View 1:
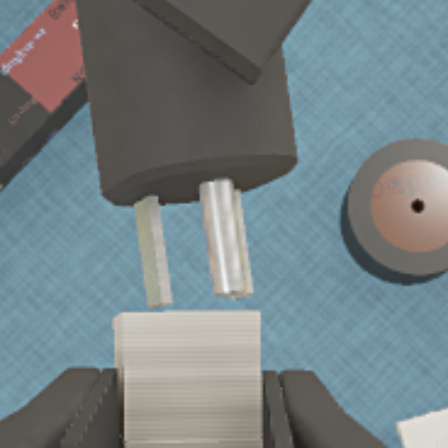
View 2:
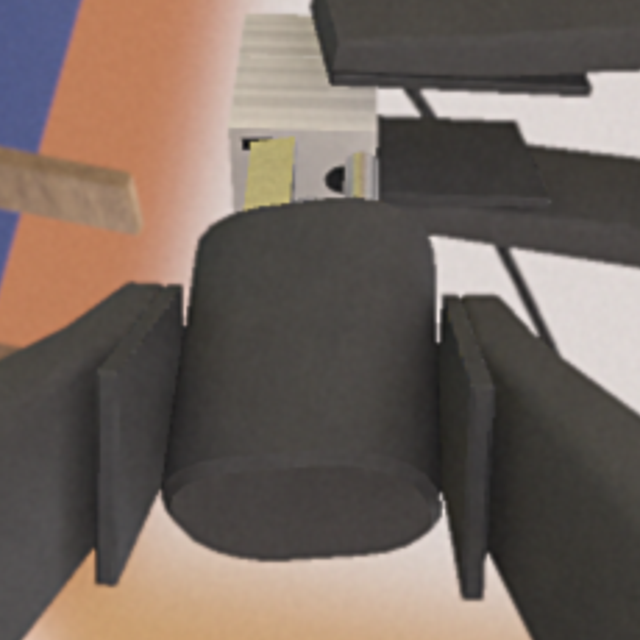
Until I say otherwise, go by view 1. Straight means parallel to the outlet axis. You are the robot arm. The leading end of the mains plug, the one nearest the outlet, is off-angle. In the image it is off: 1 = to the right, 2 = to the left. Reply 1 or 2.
1
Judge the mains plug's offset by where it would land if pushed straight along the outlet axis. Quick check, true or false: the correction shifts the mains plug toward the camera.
False
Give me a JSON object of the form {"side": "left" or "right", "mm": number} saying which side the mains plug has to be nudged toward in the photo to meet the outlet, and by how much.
{"side": "left", "mm": 4.6}
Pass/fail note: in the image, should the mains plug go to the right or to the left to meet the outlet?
To the left
